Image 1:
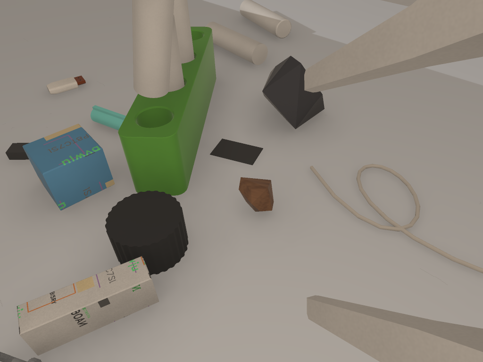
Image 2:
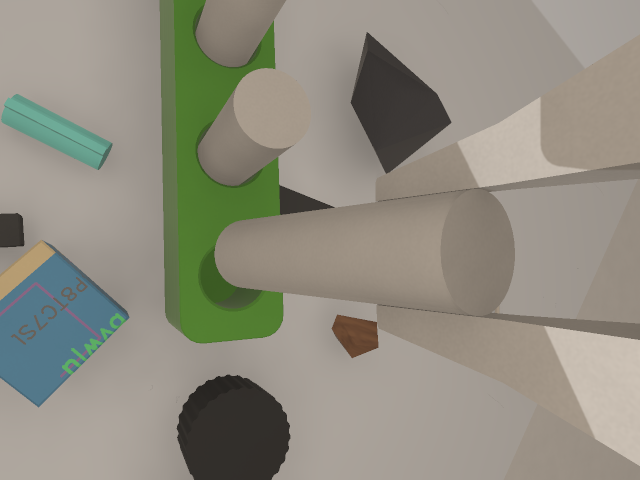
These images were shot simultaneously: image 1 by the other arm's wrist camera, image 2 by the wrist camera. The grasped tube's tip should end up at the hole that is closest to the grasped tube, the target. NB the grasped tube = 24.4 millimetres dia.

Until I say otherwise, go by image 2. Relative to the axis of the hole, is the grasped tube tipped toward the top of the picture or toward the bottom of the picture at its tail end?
down
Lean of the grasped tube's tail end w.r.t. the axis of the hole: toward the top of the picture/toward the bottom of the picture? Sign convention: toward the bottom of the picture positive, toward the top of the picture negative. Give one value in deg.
+2
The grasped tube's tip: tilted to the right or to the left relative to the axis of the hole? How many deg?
left, 13°
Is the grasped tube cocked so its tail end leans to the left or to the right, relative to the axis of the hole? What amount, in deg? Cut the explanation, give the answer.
right, 13°
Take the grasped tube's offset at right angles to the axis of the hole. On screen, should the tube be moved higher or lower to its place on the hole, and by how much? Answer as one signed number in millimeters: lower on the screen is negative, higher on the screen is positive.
-7.6 mm
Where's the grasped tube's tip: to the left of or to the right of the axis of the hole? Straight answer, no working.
left
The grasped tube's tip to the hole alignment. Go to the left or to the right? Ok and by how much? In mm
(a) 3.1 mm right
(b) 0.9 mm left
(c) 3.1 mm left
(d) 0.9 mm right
d
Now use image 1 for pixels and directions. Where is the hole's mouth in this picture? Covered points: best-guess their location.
(154,116)
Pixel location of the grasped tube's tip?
(151,88)
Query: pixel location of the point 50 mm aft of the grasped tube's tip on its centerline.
(152,20)
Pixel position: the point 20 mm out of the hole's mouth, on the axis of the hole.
(149,91)
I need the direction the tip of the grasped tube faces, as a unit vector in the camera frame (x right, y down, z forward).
[-0.19, 0.68, 0.71]
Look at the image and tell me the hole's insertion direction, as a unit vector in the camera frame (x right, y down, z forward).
[0.03, 0.74, 0.68]
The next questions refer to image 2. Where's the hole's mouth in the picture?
(234,275)
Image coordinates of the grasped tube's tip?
(244,253)
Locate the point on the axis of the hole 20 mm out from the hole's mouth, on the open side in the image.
(248,275)
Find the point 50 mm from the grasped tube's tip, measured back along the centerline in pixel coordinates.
(331,253)
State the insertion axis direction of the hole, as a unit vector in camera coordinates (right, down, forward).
[-0.40, 0.07, 0.91]
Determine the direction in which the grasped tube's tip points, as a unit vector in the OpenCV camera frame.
[-0.59, 0.02, 0.81]
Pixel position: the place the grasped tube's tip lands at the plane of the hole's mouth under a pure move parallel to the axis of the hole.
(232,256)
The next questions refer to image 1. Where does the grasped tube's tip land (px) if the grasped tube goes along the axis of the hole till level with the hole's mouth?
(156,110)
